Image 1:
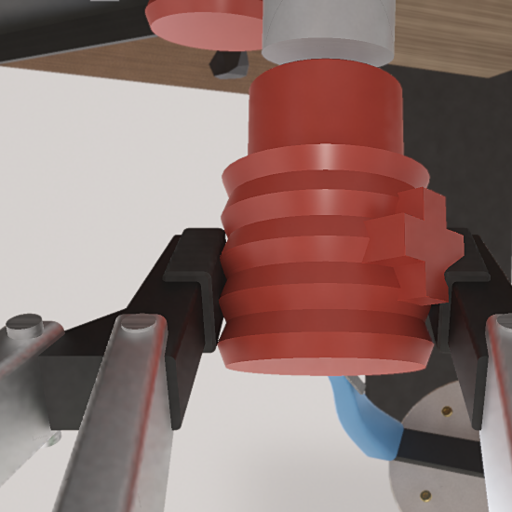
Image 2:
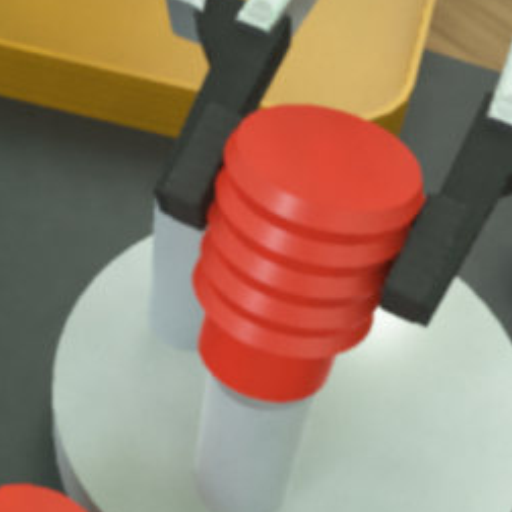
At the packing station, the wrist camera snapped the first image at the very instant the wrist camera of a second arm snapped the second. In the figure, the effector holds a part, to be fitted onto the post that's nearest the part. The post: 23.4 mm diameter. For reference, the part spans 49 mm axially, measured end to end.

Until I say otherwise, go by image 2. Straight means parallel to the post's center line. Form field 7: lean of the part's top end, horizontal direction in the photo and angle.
Right, 5°
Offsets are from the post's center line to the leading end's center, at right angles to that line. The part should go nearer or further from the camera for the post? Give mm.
Further, 2.2 mm.
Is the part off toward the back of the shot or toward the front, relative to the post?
Toward the front
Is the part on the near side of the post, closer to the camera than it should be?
Yes
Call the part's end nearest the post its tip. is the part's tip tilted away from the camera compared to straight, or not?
no
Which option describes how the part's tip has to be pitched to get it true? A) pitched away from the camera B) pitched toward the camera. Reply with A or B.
A
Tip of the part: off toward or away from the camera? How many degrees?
Toward, 12°
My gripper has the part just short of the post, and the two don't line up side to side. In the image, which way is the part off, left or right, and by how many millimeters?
Left, 0.8 mm
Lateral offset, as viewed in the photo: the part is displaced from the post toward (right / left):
Left
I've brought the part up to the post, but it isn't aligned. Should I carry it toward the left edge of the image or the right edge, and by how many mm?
The right edge, 0.8 mm
